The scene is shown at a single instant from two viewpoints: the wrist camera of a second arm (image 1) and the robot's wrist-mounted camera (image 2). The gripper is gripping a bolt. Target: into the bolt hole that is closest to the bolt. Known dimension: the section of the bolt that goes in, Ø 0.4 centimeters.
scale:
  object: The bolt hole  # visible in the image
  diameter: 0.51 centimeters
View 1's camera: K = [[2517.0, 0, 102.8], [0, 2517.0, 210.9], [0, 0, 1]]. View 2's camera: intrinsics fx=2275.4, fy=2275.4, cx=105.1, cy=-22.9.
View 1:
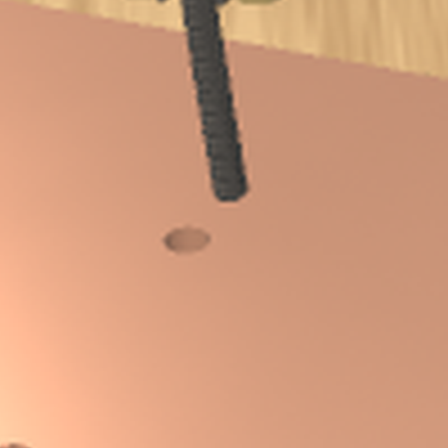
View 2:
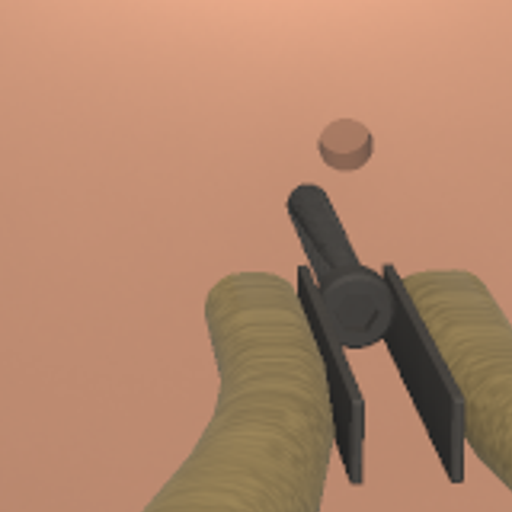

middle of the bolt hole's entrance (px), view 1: [187, 240]
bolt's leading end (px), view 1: [231, 193]
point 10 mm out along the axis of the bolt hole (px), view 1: [181, 163]
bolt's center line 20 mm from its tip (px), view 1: [203, 33]
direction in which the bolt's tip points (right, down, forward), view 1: [0.17, 0.85, 0.50]
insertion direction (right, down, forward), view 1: [0.08, 0.83, 0.55]
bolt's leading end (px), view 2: [307, 203]
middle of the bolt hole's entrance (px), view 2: [345, 144]
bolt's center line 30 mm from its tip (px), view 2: [354, 307]
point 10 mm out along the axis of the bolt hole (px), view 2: [350, 172]
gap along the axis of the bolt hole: 4 mm
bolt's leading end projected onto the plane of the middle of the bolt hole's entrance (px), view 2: [306, 192]
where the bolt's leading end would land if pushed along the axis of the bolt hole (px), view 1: [233, 223]

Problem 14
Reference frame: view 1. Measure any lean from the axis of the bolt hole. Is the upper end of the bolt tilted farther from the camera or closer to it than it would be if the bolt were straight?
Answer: farther

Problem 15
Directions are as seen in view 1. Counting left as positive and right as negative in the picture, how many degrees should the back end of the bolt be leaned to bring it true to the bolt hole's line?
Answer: -5°

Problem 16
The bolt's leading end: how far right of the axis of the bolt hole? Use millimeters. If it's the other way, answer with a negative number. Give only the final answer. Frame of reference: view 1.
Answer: 5

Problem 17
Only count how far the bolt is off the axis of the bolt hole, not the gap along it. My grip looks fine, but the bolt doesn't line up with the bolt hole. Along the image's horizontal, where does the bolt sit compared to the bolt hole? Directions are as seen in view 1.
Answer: To the right of it.

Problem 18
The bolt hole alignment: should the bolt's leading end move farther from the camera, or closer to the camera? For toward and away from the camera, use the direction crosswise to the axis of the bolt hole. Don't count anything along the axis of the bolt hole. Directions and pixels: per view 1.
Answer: closer

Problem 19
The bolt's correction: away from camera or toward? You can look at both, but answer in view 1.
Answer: Toward the camera.
